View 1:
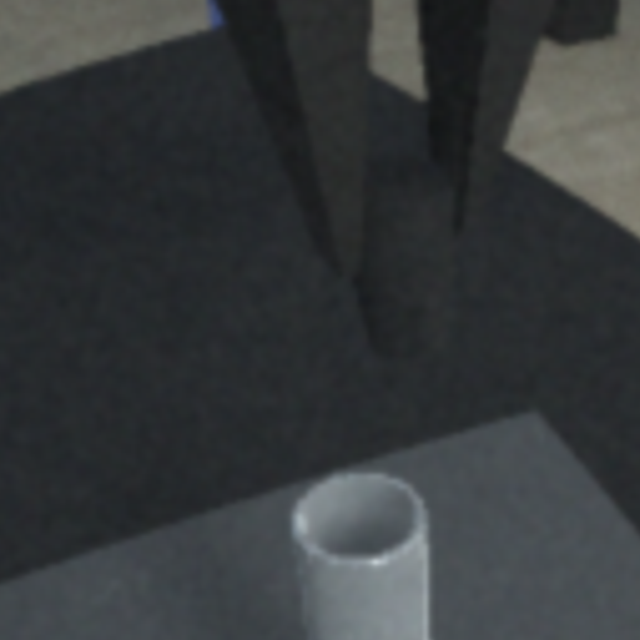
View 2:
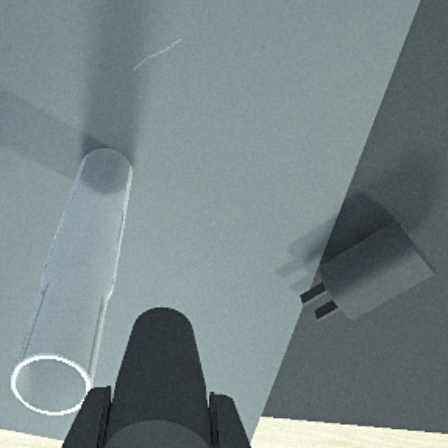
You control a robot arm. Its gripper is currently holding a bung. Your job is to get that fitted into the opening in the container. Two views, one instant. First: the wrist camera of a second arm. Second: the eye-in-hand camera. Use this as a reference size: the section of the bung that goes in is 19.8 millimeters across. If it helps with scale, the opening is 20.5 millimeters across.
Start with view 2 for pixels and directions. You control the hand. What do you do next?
Tilt the bung's back end 5.2 deg to the far side, pivoting on its tip. Move the bung 27.1 mm left and 33.6 mm to the far side. Then guide it straight in.
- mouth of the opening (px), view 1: (358, 516)
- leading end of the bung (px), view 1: (409, 337)
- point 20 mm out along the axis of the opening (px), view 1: (351, 426)
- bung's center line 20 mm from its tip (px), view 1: (400, 247)
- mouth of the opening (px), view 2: (50, 385)
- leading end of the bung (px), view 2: (162, 333)
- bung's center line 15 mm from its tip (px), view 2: (160, 383)
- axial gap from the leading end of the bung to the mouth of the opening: 8.0 mm
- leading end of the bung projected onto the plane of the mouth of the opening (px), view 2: (163, 308)
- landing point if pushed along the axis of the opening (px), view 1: (410, 370)
